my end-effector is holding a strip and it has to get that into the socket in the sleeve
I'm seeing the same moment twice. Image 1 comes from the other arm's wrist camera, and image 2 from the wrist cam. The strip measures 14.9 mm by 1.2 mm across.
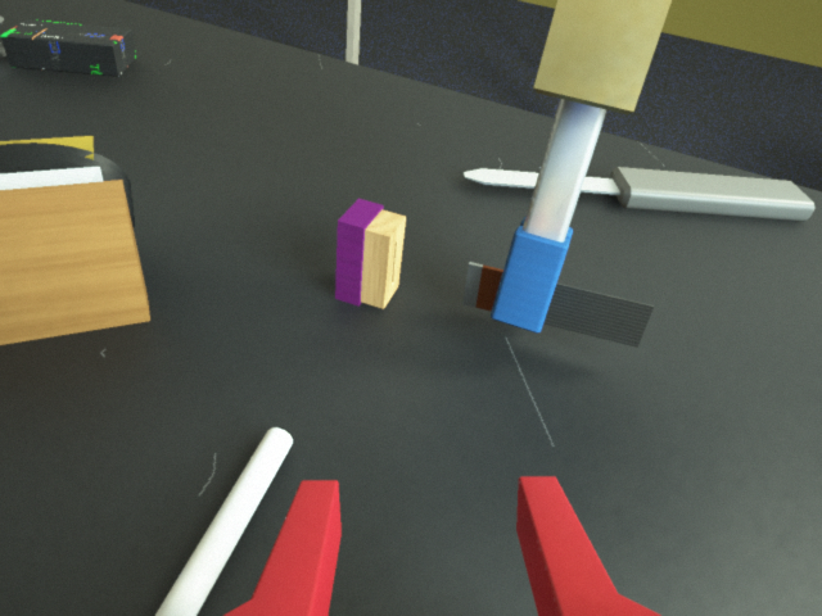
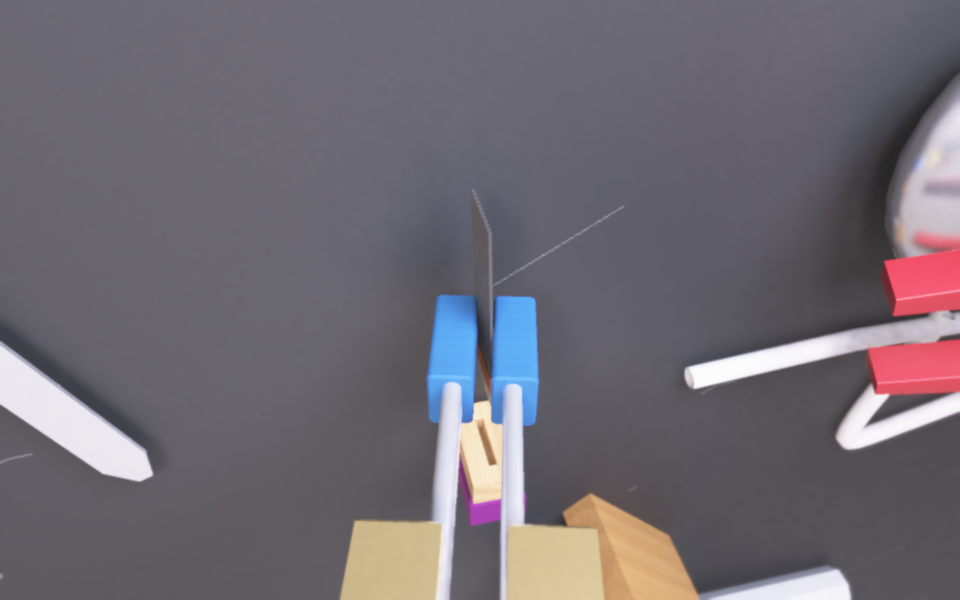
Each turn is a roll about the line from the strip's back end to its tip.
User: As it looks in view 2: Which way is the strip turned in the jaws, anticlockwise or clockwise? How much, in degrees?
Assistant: 15° anticlockwise
